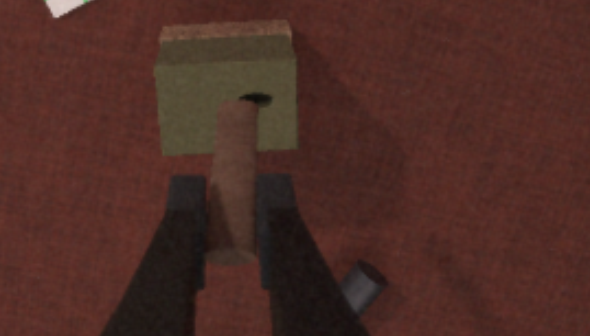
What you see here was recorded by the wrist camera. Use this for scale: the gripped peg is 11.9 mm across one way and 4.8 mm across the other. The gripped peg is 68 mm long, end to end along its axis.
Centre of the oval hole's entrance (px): (255, 101)
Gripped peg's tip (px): (238, 107)
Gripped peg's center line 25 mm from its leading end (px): (235, 152)
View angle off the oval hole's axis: 18°
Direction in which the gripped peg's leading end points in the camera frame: [0.06, -0.60, 0.80]
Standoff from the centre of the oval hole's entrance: 3.7 cm
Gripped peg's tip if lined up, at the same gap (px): (260, 139)
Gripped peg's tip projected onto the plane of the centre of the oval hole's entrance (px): (236, 73)

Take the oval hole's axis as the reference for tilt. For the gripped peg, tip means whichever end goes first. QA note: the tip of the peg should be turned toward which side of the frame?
Left

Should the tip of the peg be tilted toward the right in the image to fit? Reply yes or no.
no

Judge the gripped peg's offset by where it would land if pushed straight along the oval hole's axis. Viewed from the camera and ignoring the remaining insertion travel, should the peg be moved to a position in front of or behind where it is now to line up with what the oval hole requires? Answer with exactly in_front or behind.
behind

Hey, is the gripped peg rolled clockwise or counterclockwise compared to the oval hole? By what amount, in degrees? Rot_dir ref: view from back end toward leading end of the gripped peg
2° clockwise

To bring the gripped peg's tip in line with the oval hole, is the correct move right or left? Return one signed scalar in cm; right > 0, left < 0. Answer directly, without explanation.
0.6

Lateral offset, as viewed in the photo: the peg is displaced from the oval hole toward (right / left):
Left

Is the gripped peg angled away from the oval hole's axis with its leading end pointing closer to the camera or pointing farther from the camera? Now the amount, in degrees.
11° closer

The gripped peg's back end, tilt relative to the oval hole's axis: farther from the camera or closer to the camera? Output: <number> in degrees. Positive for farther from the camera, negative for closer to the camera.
11
